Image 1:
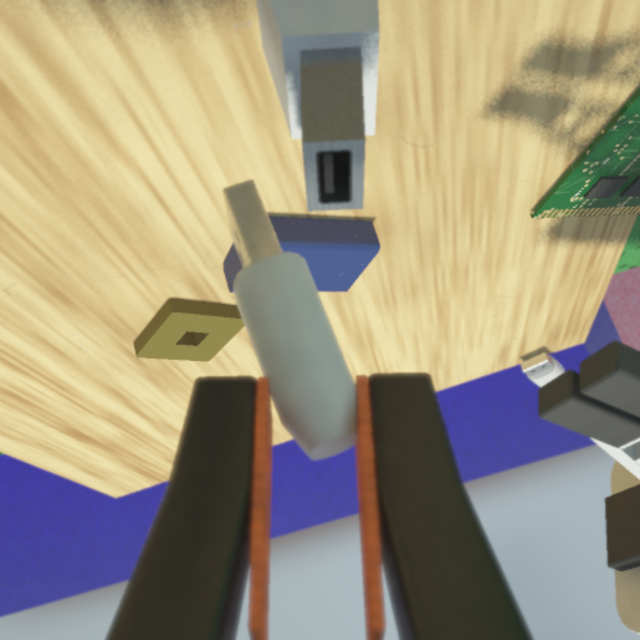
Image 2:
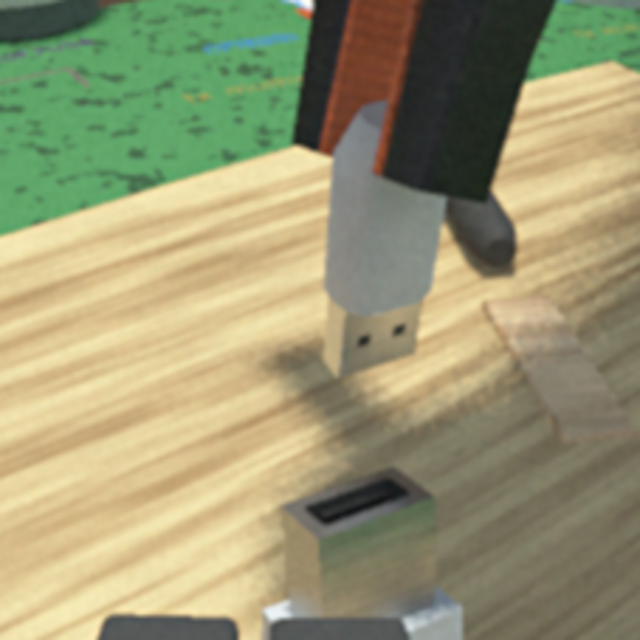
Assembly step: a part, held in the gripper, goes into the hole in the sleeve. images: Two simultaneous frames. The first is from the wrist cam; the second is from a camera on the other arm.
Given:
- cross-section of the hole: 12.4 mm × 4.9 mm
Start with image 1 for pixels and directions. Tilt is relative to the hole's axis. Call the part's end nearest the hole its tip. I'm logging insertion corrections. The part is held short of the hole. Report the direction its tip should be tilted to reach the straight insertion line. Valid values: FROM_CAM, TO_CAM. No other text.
FROM_CAM
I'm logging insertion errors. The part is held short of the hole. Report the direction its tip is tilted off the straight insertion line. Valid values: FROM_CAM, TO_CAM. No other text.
TO_CAM
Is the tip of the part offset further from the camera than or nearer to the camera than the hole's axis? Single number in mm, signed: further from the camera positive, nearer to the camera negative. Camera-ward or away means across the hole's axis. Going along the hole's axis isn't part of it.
-9.6
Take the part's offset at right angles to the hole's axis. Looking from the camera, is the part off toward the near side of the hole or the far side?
Near side
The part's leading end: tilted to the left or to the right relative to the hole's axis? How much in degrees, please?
19 degrees left
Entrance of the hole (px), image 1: [334, 178]
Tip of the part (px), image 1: [241, 208]
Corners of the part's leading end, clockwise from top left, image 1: [221, 187], [253, 176], [259, 226], [230, 235]
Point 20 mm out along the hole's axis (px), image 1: [337, 291]
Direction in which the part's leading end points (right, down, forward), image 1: [-0.34, -0.91, 0.24]
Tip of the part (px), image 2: [369, 357]
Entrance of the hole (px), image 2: [357, 501]
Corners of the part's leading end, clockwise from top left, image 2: [321, 359], [398, 335], [415, 355], [337, 380]
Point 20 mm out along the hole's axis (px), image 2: [350, 355]
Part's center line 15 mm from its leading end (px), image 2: [379, 268]
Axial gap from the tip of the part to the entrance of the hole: 12.1 mm
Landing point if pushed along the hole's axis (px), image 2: [372, 437]
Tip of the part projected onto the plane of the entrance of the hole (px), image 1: [242, 136]
